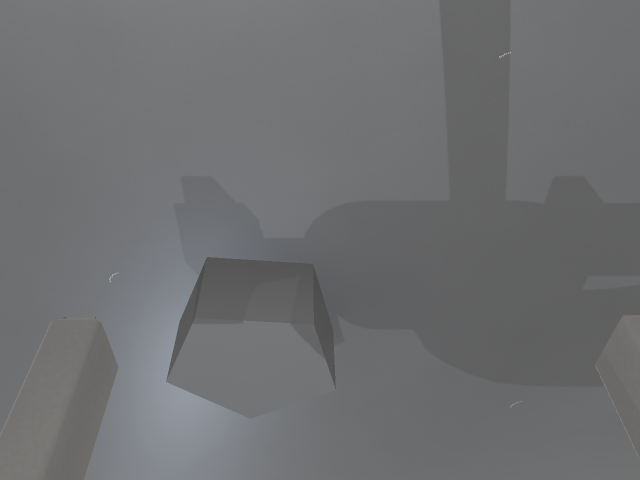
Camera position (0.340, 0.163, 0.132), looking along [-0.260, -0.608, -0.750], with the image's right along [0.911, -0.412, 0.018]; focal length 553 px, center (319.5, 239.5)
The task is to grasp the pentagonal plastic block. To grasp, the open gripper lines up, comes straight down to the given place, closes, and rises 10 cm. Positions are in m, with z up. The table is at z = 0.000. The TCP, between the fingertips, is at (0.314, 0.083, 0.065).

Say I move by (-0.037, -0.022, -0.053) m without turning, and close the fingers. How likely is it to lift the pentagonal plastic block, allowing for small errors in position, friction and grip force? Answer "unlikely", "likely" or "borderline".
borderline

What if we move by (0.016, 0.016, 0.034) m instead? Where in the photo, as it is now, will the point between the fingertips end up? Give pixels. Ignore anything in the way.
(456, 446)

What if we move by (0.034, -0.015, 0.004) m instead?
(563, 349)

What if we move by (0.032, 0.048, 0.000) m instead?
(460, 42)

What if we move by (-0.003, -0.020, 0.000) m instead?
(382, 392)

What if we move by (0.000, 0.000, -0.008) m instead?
(357, 305)

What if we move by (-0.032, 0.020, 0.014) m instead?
(142, 389)

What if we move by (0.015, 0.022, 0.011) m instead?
(409, 281)
